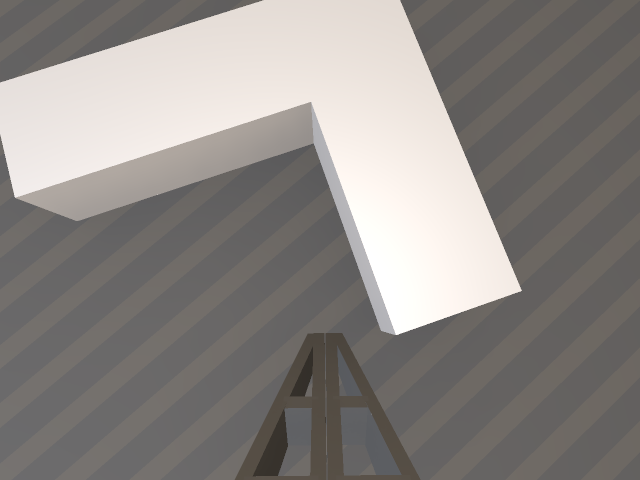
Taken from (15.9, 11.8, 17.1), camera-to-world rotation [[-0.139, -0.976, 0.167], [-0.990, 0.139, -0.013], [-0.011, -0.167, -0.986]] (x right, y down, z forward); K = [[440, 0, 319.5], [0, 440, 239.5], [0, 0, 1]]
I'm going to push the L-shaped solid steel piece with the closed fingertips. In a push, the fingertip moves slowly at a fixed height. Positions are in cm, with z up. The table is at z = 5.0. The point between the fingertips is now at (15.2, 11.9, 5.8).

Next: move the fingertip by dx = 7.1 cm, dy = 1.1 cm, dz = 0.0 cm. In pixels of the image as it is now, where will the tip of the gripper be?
(248, 89)

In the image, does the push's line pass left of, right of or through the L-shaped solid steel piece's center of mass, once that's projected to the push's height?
Left of it

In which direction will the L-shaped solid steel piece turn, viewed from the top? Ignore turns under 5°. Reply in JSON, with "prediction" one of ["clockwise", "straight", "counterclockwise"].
{"prediction": "clockwise"}
